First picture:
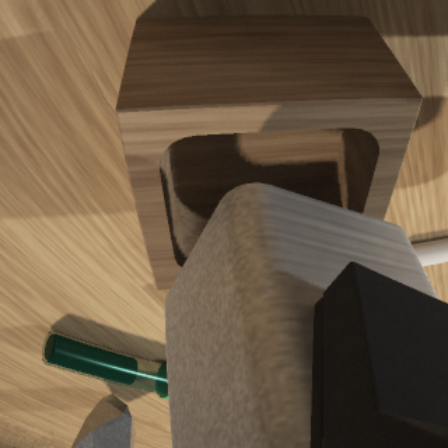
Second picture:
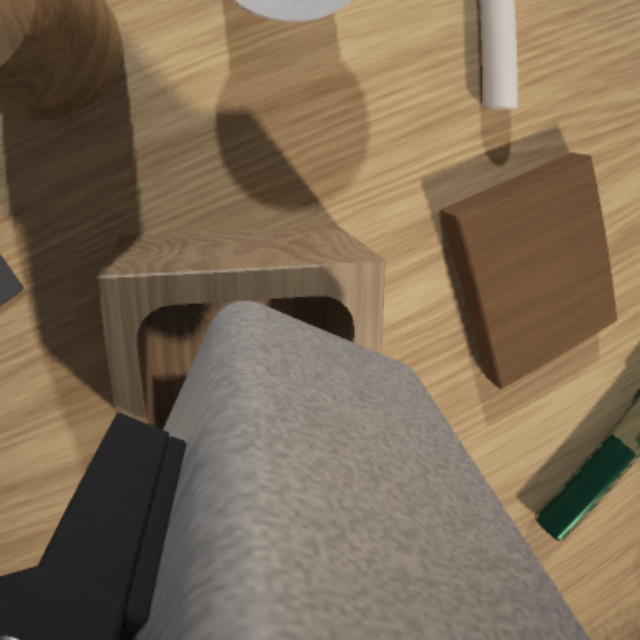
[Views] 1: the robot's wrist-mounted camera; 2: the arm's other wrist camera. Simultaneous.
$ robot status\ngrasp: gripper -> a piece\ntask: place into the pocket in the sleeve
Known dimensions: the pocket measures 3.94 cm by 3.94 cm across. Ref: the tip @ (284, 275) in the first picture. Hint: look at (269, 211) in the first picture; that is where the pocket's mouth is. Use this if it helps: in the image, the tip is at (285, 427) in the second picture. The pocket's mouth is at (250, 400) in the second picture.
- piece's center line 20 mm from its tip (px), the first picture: (307, 370)
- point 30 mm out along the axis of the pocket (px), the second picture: (276, 501)
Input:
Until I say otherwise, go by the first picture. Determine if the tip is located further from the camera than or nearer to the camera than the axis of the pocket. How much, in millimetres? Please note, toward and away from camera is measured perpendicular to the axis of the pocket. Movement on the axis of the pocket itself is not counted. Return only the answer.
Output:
further, 4.5 mm
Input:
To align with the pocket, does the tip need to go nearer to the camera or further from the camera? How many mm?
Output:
nearer, 4.5 mm
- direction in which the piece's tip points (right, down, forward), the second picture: [-0.13, -0.23, 0.96]
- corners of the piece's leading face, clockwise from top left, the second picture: (227, 289), (431, 373), (331, 529), (145, 470)
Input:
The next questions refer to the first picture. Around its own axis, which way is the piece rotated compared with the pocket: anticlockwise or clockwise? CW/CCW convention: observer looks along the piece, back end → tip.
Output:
clockwise
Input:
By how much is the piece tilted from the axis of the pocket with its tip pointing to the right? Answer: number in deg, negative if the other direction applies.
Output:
-1
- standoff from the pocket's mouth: 12.2 mm
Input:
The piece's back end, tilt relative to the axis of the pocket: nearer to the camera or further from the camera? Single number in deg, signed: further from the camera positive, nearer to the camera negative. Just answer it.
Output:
-6
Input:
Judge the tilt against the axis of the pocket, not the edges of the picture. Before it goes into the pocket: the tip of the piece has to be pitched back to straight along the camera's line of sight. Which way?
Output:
Toward the lens
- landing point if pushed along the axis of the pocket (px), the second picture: (273, 393)
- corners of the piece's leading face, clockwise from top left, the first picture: (236, 173), (417, 230), (315, 339), (157, 312)
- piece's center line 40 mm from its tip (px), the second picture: (315, 616)
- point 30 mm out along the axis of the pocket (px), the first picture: (300, 353)
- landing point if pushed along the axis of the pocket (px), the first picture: (273, 225)
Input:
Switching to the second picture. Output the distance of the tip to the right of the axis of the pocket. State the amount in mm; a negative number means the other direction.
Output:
4.5
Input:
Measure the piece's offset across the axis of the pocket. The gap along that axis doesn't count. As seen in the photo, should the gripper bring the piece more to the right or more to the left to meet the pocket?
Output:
It should bring it more to the left.
